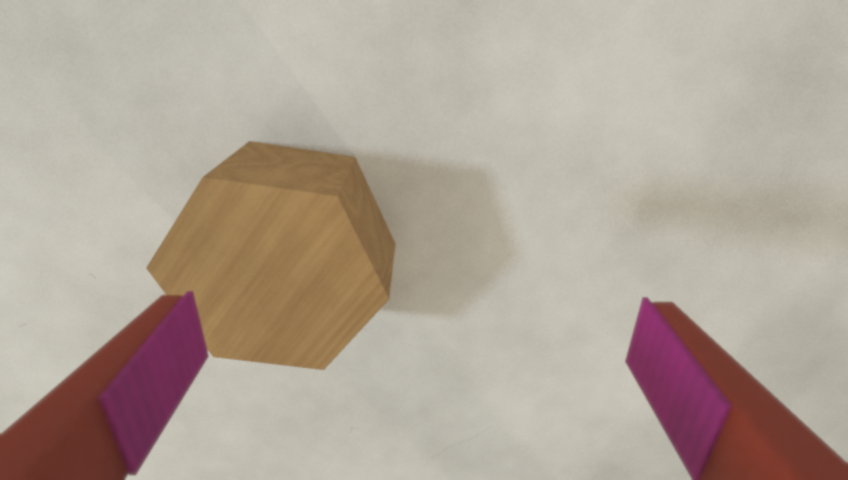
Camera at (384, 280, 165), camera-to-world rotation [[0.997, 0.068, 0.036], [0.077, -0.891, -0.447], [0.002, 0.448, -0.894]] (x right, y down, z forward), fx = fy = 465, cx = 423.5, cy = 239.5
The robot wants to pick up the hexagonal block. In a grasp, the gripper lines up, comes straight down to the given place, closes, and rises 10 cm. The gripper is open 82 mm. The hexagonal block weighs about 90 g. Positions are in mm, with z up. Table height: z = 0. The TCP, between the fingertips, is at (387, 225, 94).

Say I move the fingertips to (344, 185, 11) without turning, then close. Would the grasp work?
Yes.

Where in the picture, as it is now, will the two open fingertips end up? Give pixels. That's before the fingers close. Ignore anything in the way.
(193, 270) and (407, 273)
